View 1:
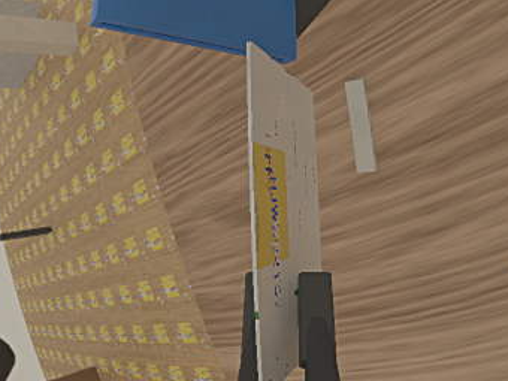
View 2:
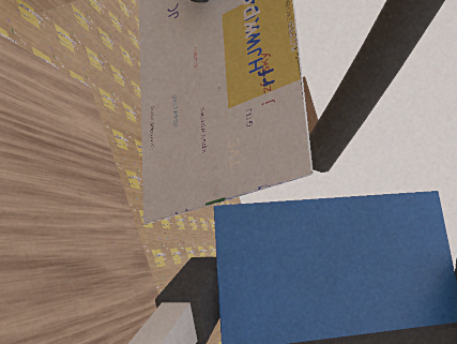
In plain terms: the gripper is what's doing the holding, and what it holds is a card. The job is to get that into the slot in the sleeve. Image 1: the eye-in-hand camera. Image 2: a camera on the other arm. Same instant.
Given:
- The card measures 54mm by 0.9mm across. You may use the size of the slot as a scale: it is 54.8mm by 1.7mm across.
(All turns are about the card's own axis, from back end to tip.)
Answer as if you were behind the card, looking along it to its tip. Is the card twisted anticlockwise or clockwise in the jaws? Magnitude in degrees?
19.5° anticlockwise
